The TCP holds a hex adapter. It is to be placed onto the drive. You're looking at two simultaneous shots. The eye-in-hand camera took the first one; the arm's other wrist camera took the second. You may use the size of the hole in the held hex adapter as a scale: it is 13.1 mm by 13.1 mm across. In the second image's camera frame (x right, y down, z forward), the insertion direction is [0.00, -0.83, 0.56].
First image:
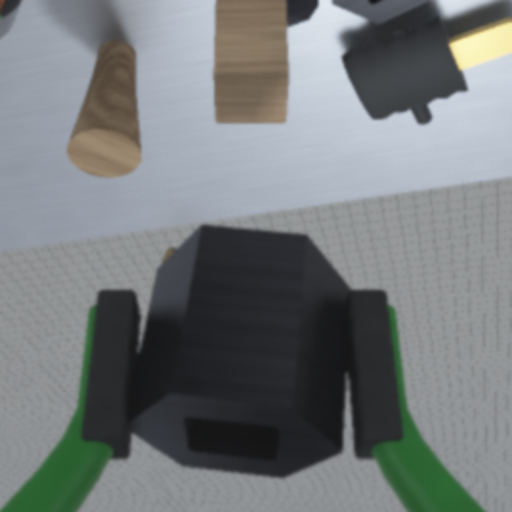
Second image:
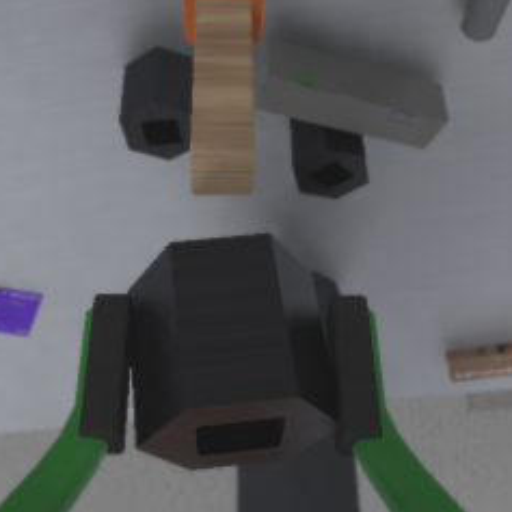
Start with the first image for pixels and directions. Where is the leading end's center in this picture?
[253, 277]
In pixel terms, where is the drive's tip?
[251, 98]
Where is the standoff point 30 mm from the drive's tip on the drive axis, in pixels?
[252, 240]
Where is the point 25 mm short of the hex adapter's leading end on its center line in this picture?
[233, 424]
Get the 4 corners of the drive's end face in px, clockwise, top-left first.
[213, 71], [289, 71], [286, 123], [215, 123]
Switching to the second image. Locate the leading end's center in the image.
[219, 280]
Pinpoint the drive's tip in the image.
[222, 176]
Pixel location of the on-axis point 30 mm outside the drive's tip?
[221, 308]
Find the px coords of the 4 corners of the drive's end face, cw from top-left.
[189, 156], [255, 156], [252, 195], [191, 195]
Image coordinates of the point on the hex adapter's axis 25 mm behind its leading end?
[238, 422]
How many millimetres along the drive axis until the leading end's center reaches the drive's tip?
30.1 mm
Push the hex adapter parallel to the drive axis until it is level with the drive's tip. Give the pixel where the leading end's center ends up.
[221, 144]
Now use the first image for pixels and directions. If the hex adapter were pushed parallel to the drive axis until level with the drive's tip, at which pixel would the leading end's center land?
[252, 137]
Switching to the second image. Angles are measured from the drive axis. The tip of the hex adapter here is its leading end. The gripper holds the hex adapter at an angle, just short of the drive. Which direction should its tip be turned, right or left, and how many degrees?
Right, 7 degrees
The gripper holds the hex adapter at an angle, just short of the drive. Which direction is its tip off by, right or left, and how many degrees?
Left, 7 degrees
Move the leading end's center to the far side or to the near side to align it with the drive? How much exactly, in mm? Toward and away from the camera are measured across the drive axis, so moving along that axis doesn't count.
Far side, 10.0 mm
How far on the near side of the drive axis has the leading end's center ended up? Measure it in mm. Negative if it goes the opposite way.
10.0
